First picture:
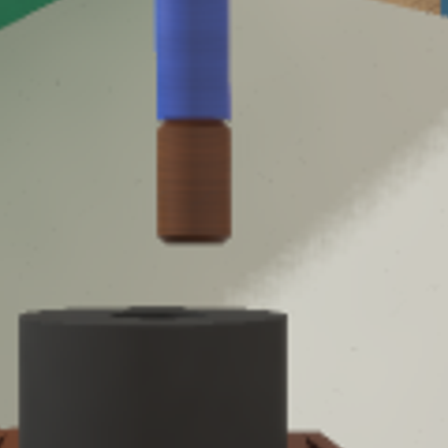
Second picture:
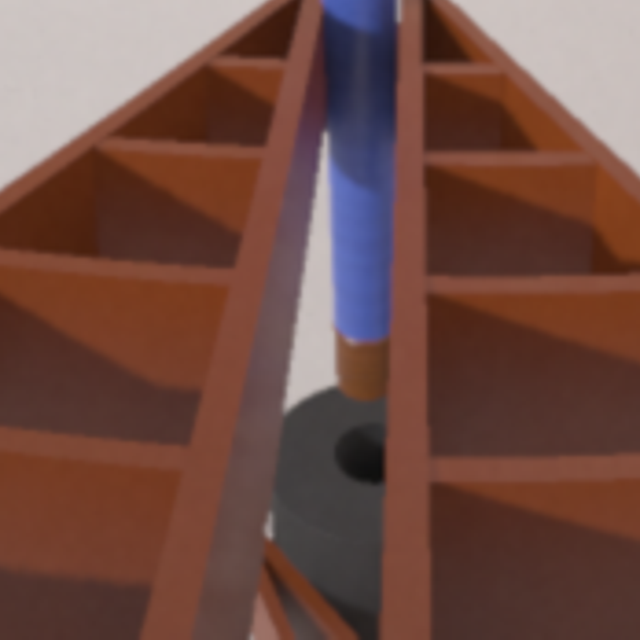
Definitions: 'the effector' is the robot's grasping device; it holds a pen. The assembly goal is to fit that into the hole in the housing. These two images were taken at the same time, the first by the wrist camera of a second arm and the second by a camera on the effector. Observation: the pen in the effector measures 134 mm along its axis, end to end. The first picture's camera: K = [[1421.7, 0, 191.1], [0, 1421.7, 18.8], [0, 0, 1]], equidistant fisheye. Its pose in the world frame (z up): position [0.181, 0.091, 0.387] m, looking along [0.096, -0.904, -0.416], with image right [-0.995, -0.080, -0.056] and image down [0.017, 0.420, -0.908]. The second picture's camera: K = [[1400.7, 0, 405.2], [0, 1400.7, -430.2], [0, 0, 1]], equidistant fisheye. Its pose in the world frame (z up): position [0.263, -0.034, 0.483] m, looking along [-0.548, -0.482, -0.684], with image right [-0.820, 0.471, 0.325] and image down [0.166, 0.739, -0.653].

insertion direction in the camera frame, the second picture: [-0.02, 0.95, 0.31]
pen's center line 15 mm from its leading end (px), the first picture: (193, 105)
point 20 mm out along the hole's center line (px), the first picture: (159, 122)
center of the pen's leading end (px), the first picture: (194, 244)
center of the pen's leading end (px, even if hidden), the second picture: (366, 382)
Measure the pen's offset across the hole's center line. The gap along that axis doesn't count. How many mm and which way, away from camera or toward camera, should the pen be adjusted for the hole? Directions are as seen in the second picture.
6.9 mm toward the camera.
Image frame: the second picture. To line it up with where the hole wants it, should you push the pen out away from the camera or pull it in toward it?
Pull in
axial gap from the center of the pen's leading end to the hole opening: 0.72 cm
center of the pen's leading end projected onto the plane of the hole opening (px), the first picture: (195, 311)
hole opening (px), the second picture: (374, 453)
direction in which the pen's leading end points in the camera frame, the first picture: [0.01, 0.99, -0.15]
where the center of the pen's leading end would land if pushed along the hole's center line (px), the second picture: (366, 413)
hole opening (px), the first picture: (159, 314)
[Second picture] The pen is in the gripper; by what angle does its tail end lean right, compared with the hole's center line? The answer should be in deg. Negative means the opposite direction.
-1
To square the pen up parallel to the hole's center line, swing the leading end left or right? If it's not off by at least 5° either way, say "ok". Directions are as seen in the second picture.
ok
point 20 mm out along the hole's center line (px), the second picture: (375, 362)
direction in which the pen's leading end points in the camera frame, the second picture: [-0.01, 0.95, 0.31]
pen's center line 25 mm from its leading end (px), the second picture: (364, 255)
